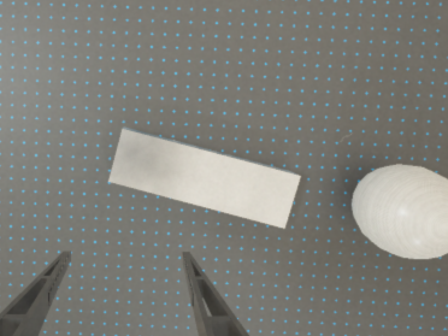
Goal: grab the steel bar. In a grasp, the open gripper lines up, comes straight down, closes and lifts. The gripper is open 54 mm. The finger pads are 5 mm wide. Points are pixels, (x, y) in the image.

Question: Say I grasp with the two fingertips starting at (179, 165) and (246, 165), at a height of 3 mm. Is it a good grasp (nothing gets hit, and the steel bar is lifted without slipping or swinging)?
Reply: No
